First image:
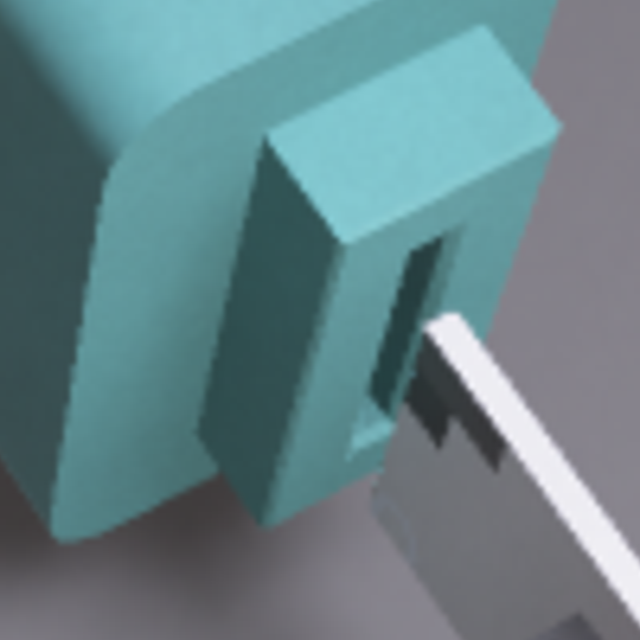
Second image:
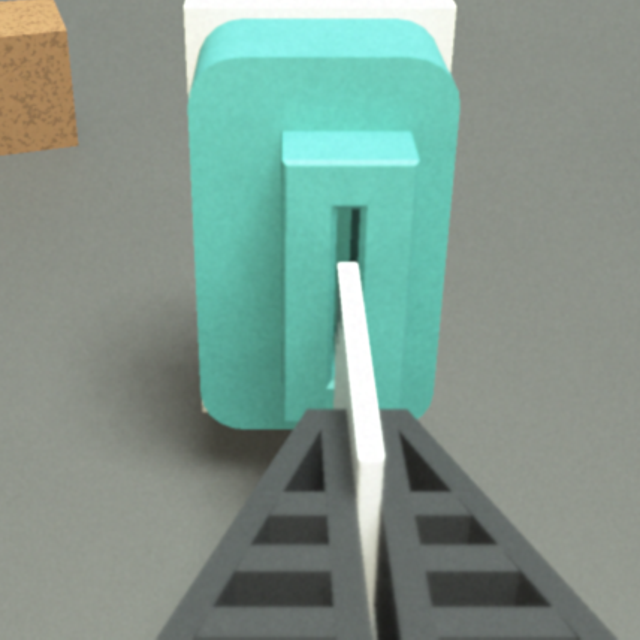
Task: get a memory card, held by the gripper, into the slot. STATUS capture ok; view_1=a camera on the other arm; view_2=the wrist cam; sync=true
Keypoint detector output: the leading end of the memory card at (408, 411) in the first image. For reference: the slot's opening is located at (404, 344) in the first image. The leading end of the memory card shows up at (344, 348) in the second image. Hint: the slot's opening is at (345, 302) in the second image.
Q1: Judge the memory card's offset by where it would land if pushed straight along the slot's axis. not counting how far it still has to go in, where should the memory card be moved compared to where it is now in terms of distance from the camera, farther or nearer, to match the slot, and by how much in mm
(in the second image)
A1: nearer, 5.2 mm
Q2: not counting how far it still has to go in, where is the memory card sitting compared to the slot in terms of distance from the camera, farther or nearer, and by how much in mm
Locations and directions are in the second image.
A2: farther, 5.2 mm
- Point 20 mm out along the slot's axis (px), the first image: (591, 603)
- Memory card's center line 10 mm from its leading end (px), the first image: (498, 538)
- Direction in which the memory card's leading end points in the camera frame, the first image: [-0.52, -0.79, 0.32]
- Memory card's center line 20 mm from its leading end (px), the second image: (356, 465)
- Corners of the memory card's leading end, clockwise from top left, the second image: (338, 262), (356, 262), (349, 425), (332, 425)
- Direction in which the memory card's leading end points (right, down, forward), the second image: [0.00, -0.46, 0.89]
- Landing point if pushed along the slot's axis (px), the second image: (343, 337)
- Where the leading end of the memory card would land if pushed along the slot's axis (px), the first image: (389, 385)
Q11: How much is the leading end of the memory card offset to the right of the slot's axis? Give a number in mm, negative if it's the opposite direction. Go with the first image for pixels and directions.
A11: -2.2
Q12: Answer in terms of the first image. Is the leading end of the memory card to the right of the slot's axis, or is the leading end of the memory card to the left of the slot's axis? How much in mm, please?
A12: 2.2 mm left
